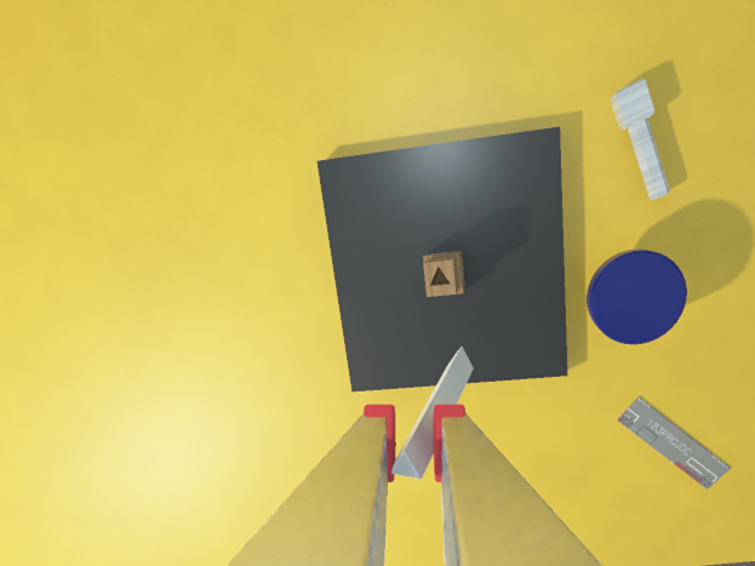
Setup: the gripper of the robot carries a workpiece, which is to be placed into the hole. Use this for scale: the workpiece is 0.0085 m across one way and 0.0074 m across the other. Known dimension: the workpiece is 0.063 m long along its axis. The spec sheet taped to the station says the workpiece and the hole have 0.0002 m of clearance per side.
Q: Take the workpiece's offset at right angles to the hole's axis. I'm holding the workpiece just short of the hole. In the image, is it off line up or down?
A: down
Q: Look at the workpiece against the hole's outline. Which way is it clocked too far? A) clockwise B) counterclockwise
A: A
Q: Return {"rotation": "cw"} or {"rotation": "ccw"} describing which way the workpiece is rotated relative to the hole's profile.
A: {"rotation": "cw"}
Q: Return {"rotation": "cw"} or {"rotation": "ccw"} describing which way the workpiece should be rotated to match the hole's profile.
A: {"rotation": "ccw"}
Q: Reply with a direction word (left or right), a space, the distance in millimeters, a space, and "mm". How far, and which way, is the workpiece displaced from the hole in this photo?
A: right 14.5 mm
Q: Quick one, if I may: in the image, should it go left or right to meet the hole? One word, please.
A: left
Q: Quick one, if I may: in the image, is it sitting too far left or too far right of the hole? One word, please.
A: right
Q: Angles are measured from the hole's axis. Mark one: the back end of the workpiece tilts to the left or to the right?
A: left
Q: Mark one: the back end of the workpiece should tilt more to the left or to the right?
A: right
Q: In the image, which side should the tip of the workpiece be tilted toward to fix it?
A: Left
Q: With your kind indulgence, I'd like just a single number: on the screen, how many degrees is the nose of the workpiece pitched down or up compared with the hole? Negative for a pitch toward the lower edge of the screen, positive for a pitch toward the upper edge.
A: +12°
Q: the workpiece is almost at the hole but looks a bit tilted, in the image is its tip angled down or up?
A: its tip is angled up.
